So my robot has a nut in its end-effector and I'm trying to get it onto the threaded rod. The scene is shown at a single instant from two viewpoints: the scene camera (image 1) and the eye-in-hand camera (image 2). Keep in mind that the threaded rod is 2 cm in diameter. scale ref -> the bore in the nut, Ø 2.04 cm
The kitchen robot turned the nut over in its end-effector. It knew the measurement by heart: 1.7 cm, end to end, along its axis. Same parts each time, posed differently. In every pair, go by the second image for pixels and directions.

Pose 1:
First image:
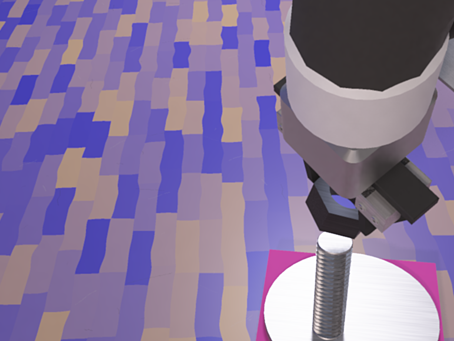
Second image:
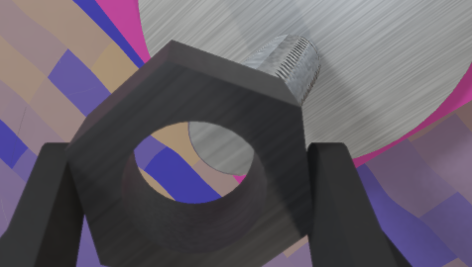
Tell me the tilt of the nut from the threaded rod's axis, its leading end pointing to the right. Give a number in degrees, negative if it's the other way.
-19
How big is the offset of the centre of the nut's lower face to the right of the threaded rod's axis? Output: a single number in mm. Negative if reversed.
-1.5
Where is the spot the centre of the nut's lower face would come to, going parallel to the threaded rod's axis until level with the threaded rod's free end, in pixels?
(224, 118)

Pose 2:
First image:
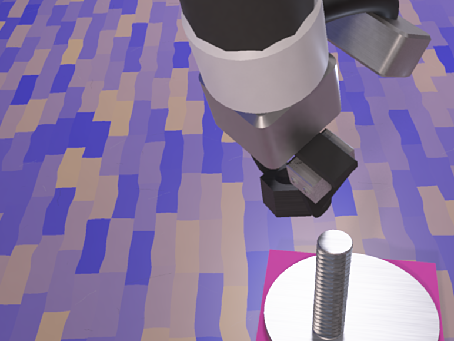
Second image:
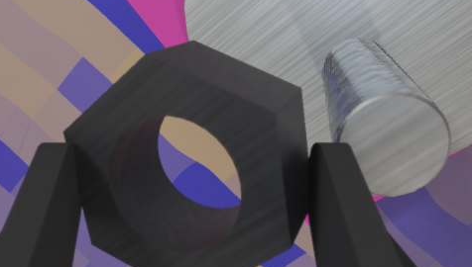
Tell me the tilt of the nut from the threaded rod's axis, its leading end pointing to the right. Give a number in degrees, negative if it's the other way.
+11
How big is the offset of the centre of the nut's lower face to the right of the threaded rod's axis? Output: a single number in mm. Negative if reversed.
-30.2
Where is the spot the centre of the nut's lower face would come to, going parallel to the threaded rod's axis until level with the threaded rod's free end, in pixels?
(220, 135)

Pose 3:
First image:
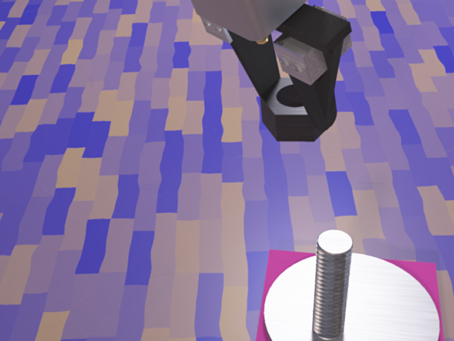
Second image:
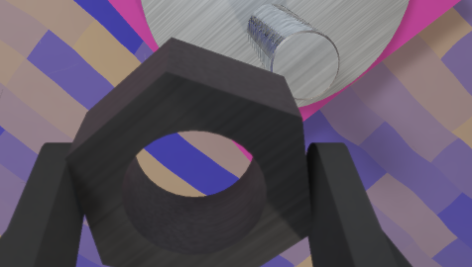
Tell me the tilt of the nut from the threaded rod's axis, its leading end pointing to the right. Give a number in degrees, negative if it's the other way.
0
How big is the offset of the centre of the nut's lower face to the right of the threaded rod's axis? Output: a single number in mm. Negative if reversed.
-30.7
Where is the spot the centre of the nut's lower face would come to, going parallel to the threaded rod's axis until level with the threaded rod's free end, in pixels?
(194, 67)
